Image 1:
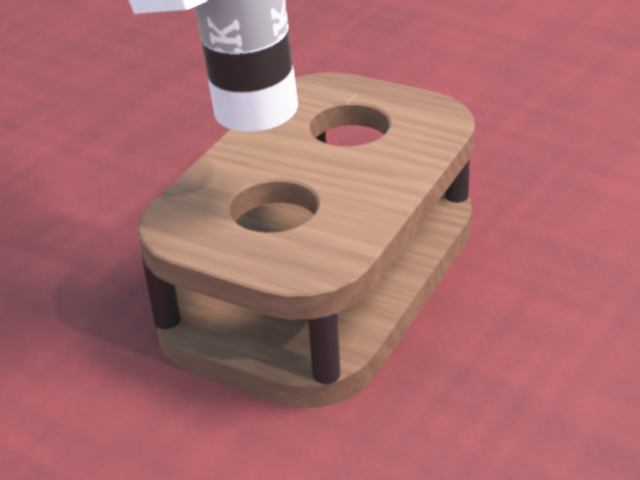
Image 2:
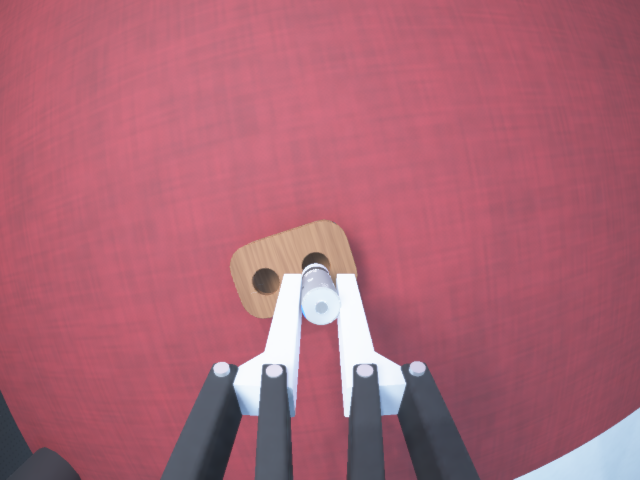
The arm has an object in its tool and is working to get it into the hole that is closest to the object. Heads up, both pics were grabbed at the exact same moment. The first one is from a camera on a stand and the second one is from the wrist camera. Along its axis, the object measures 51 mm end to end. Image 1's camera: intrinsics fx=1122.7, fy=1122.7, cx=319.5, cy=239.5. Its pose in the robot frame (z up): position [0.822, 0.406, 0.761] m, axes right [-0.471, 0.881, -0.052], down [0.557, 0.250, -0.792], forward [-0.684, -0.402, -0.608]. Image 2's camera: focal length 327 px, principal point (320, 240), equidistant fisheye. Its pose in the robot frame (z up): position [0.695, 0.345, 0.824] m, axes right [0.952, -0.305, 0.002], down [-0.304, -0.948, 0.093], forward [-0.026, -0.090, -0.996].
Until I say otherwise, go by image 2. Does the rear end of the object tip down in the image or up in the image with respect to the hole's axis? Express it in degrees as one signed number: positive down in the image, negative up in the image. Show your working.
Leading end at (315, 277)
50 mm back along its center line: (321, 306)
If it were straight, that would be at (314, 306)
The difference has a component of 0.5 px down in the image
At about 2.67 px/mm, that's 0.5 / 2.67 = 0.2 mm
Its rear end leans asin(0.2 / 50) = 0° that way
Final answer: 0

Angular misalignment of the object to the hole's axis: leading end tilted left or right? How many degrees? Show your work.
Leading end at (315, 277)
50 mm back along its center line: (321, 306)
If it were straight, that would be at (314, 306)
The difference has a component of 7.4 px right
At about 2.81 px/mm, that's 7.4 / 2.81 = 2.6 mm
Its rear end leans asin(2.6 / 50) = 3° that way, so its leading end points left
Final answer: Left, 3°
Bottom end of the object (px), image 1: (256, 109)
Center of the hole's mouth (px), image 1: (273, 204)
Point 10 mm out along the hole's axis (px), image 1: (269, 158)
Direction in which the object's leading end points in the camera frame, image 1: [0.09, 0.77, 0.63]
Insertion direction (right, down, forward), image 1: [0.05, 0.79, 0.61]
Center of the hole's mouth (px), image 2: (316, 266)
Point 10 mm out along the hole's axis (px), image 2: (315, 269)
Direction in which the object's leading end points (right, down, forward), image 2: [-0.05, -0.10, 0.99]
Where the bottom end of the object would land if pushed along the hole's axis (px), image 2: (316, 270)
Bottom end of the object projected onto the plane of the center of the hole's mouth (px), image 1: (265, 199)

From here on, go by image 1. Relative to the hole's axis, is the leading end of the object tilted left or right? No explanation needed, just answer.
Right
